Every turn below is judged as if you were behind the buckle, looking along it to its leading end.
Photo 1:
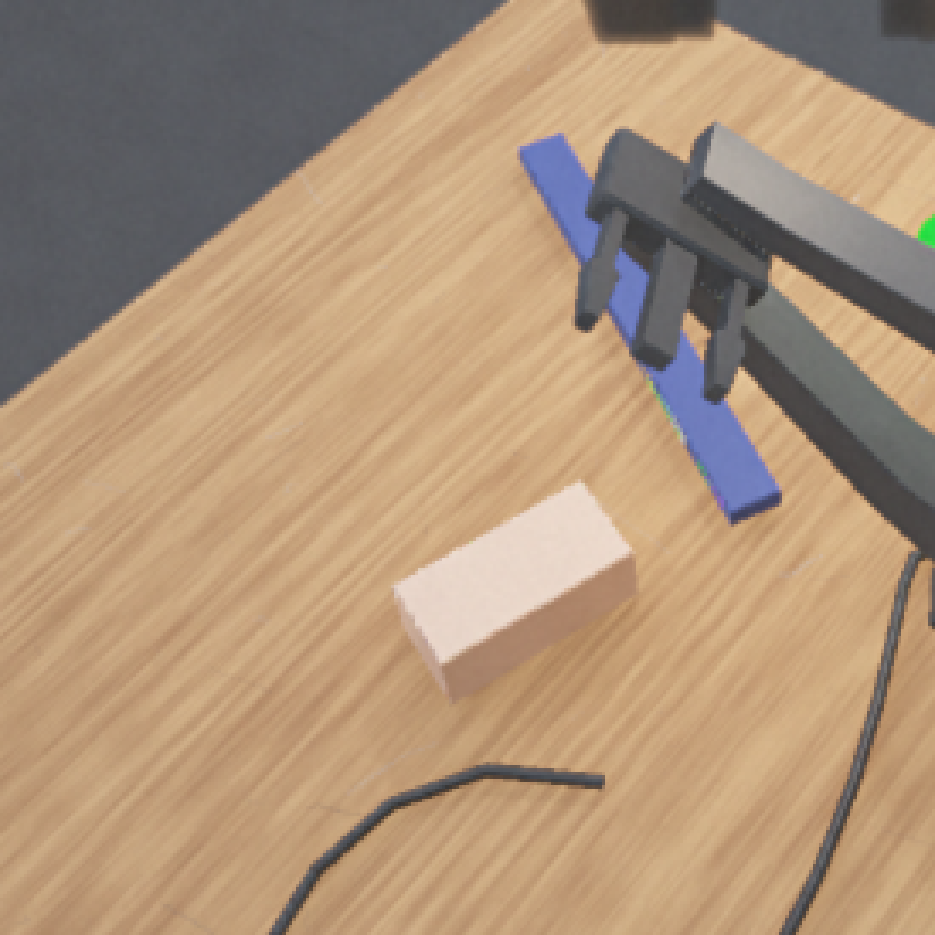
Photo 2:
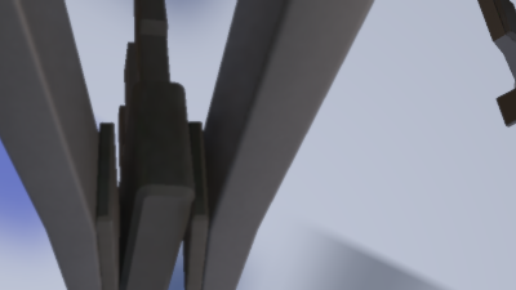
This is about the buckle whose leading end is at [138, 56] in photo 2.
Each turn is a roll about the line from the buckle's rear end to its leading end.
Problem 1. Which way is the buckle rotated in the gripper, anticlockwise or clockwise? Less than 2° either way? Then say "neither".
clockwise
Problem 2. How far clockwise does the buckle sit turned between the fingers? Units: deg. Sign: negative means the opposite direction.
8
